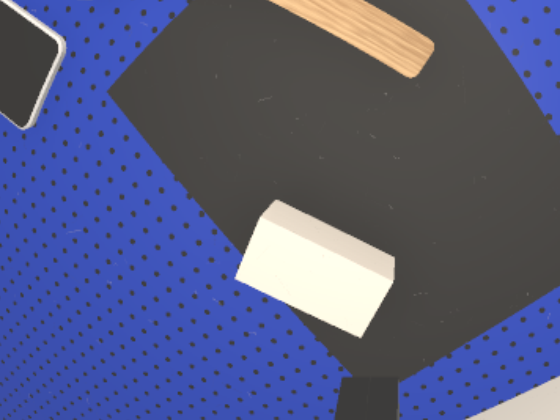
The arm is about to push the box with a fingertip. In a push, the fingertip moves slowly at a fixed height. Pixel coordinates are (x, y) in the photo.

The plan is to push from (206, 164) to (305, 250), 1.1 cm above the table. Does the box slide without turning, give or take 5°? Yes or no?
Yes
